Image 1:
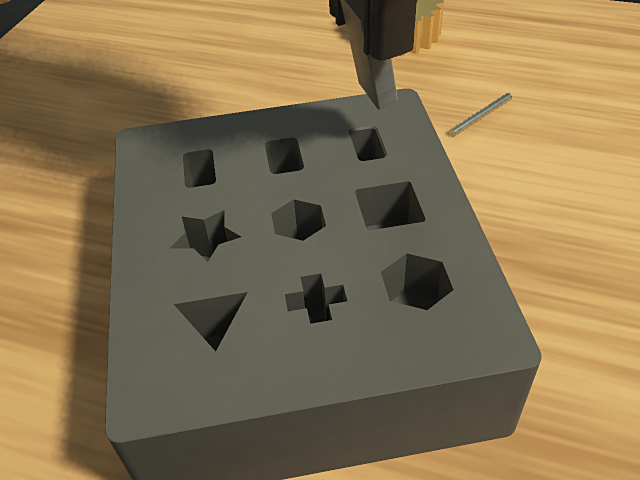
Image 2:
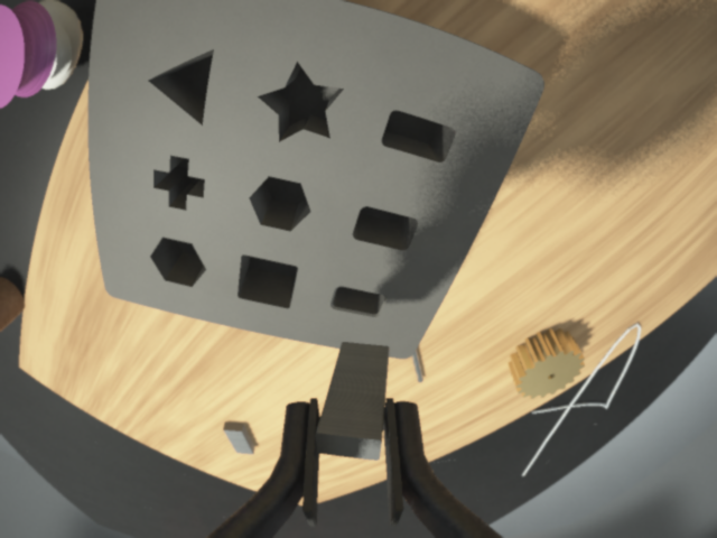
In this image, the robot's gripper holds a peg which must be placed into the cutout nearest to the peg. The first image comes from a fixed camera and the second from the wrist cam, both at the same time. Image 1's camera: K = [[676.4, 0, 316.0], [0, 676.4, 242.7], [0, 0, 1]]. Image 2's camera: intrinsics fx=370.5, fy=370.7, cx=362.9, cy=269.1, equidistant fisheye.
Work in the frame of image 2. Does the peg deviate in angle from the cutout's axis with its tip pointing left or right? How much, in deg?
Right, 7°

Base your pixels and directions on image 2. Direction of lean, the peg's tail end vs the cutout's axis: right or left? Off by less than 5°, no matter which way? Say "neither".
Left

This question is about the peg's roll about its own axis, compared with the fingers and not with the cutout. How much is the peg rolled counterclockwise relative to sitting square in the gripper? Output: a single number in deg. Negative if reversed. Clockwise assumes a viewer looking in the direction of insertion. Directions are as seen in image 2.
-2

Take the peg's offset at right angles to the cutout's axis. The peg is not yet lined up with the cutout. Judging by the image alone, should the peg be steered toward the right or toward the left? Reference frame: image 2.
Toward the left

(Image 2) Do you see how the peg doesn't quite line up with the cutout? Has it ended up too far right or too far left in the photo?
It's ended up too far right.

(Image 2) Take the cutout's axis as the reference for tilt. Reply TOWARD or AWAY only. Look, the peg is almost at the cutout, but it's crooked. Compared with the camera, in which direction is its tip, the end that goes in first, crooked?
AWAY

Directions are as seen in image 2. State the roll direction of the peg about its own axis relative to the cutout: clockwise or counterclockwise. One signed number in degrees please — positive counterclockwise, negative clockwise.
14

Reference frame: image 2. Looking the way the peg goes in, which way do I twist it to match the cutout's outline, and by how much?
Clockwise, 14°

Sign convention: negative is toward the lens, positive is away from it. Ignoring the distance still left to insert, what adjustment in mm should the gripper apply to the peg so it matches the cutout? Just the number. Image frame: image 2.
-5.6
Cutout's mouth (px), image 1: (367, 142)
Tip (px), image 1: (377, 90)
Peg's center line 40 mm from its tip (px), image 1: (363, 11)
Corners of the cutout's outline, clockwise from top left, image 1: (348, 130), (374, 126), (386, 156), (359, 160)
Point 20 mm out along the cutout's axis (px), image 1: (367, 102)
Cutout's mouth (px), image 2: (358, 302)
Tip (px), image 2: (364, 353)
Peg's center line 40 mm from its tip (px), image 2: (350, 434)
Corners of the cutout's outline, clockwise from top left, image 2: (337, 286), (386, 296), (378, 316), (331, 307)
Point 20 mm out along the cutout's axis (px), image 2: (359, 338)
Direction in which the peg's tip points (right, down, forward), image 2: [0.10, -0.37, 0.92]
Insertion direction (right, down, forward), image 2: [-0.03, -0.59, 0.81]
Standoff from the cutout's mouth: 22.5 mm
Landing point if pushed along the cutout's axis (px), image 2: (363, 312)
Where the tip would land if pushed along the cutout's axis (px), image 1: (376, 136)
